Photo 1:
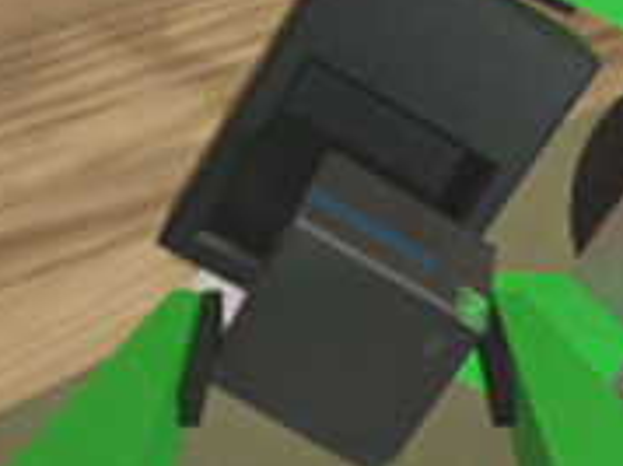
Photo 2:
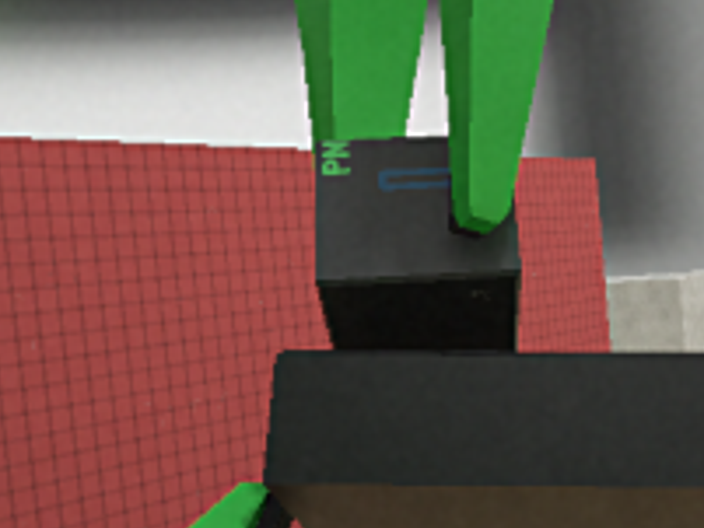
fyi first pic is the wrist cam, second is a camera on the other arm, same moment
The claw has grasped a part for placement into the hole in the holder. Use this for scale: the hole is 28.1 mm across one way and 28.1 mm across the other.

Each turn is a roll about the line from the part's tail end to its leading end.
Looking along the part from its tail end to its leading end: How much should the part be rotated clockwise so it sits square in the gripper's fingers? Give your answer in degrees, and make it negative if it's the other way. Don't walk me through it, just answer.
-29

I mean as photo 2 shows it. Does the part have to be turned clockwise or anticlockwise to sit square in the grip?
clockwise

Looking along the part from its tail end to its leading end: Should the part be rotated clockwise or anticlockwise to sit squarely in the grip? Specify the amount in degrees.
anticlockwise, 29 degrees

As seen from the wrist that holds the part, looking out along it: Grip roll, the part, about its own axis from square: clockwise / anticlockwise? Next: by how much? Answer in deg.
clockwise, 29 degrees
